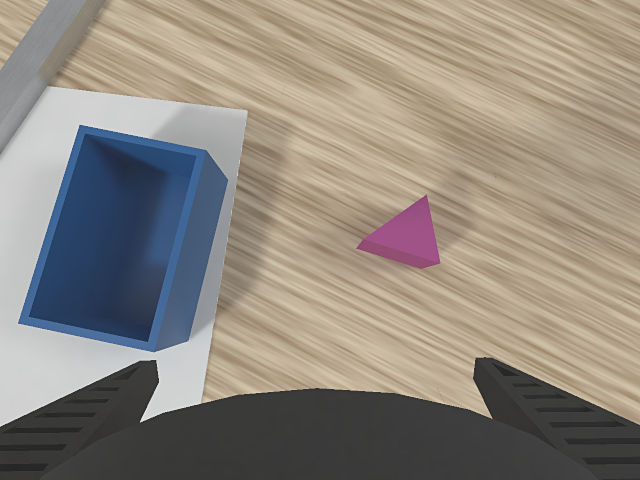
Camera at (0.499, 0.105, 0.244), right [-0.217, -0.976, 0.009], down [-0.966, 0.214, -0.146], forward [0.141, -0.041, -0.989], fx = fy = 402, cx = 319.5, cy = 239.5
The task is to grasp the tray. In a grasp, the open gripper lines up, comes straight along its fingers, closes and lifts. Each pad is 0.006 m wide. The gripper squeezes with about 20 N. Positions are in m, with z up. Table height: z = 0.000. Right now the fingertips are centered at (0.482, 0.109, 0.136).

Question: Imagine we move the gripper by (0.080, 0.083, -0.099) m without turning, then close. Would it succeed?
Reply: Yes.

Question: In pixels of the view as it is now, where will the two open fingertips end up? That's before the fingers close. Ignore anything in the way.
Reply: (49, 218) and (206, 218)

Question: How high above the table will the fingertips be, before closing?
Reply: 0.037 m
